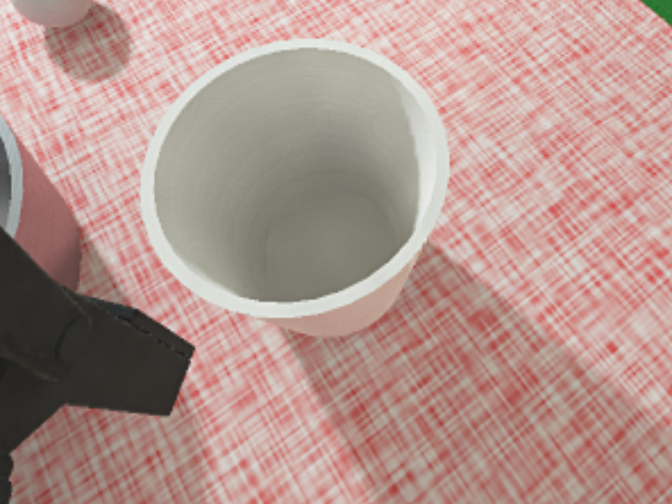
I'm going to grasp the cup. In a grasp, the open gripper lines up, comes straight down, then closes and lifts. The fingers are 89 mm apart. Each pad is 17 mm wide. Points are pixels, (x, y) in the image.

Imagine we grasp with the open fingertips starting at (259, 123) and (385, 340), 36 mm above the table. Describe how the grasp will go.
It's held firmly, and lifts cleanly.
